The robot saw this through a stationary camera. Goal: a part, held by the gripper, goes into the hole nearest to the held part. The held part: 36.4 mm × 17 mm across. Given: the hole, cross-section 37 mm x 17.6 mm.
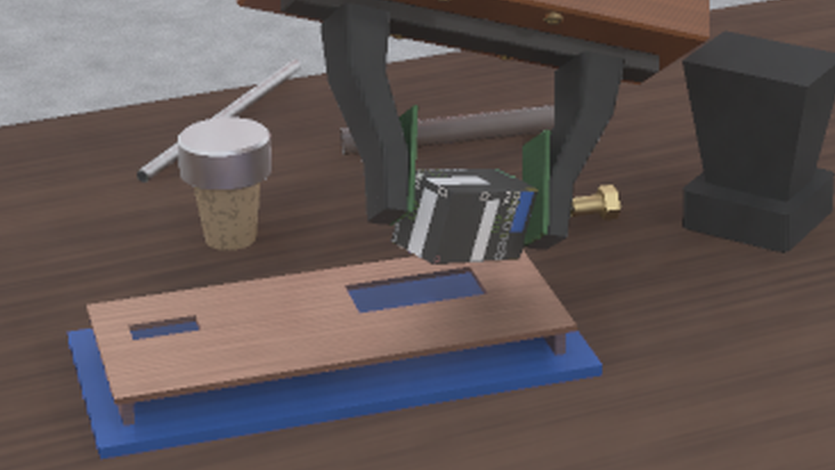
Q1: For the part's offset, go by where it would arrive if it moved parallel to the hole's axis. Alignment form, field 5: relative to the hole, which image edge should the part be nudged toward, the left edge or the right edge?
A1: Left edge
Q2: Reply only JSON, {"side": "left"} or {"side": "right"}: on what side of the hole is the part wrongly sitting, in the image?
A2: {"side": "right"}
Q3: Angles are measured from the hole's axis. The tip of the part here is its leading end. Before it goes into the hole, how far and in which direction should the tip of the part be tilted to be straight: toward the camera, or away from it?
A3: 9° away from the camera
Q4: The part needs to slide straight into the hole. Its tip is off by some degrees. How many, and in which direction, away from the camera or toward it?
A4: 9 degrees, toward the camera.
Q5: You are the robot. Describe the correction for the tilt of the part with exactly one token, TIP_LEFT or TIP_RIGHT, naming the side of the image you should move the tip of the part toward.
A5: TIP_RIGHT
